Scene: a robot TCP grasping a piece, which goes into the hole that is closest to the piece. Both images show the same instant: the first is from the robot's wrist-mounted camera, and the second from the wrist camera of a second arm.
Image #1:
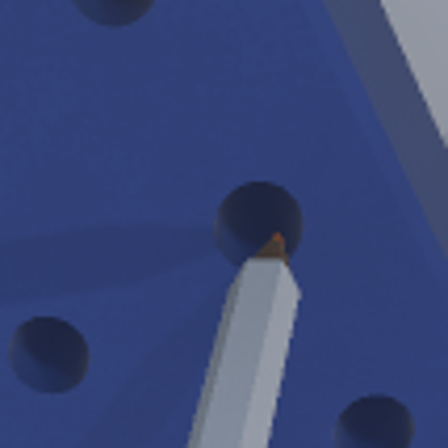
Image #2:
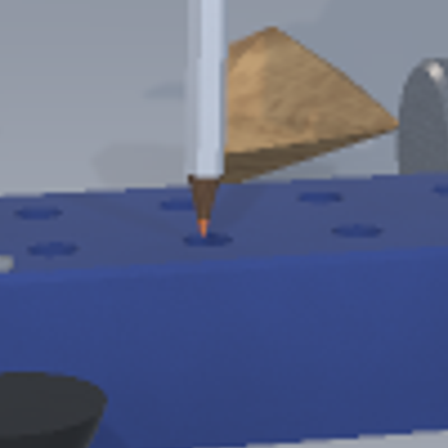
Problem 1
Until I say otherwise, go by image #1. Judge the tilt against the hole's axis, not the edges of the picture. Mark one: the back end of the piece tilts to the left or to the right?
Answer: left
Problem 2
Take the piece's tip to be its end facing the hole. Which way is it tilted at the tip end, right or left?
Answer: right
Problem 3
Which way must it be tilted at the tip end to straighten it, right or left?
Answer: left
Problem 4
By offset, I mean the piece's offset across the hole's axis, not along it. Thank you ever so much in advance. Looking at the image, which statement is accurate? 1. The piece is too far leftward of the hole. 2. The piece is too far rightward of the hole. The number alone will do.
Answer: 2
